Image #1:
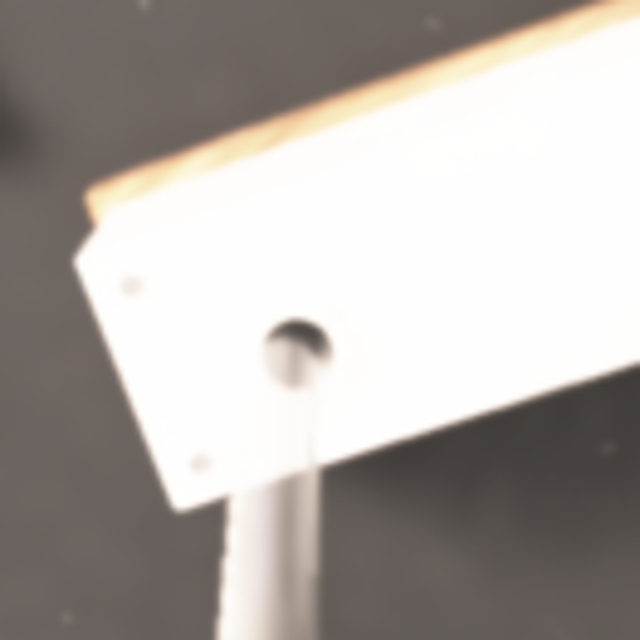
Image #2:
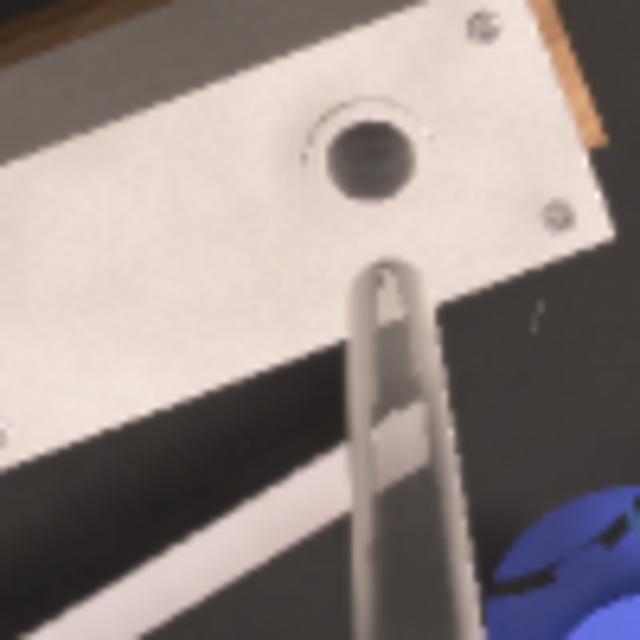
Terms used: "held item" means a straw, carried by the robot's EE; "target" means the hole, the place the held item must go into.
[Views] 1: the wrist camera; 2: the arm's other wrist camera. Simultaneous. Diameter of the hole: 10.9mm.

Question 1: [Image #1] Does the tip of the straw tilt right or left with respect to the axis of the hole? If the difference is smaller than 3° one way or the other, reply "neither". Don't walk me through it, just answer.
Left
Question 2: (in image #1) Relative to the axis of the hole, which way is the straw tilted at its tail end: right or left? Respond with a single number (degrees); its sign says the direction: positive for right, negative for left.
5
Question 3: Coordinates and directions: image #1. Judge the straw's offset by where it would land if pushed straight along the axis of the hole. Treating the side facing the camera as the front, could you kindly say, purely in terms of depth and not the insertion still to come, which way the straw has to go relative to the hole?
Toward the back
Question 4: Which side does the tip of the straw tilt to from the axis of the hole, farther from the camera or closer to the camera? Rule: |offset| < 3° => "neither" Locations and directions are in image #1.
Closer
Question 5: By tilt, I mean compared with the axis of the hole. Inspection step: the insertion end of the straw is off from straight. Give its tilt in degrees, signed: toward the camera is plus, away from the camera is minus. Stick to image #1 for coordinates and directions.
12°
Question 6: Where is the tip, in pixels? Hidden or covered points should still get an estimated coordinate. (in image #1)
(281, 374)
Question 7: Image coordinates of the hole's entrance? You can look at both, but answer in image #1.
(297, 354)
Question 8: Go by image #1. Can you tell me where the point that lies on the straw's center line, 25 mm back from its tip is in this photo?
(276, 479)
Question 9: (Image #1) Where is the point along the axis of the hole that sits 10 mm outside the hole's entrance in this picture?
(292, 374)
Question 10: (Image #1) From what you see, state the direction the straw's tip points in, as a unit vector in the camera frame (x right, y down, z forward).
[0.04, -0.59, 0.81]
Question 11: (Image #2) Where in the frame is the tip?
(389, 300)
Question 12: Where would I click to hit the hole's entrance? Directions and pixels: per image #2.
(370, 161)
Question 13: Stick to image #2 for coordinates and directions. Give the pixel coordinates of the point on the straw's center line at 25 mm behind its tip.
(395, 365)
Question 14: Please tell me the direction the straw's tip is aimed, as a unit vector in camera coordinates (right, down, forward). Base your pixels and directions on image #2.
[-0.04, -0.20, 0.98]
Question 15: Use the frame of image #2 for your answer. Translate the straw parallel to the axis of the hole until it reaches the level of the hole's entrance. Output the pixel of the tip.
(373, 199)
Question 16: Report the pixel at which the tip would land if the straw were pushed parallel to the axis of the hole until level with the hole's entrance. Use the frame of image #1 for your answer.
(295, 318)
